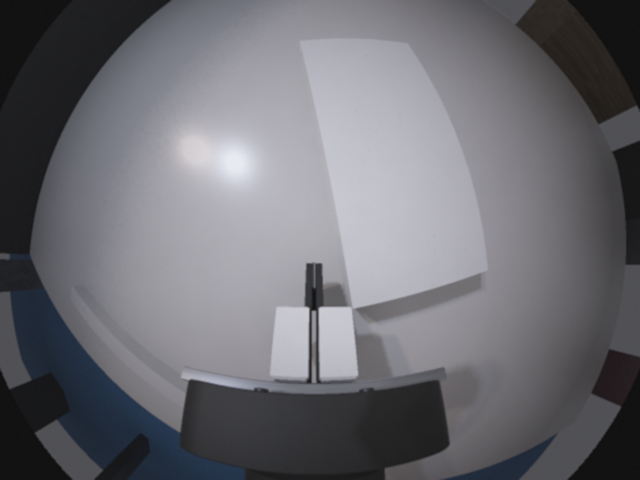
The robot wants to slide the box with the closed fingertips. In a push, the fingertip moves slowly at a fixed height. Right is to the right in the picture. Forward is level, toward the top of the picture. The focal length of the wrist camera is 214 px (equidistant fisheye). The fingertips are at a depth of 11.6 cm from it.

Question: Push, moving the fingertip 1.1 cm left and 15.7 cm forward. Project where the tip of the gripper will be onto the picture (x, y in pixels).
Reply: (301, 62)

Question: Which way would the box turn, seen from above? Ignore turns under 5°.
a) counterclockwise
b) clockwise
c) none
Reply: c
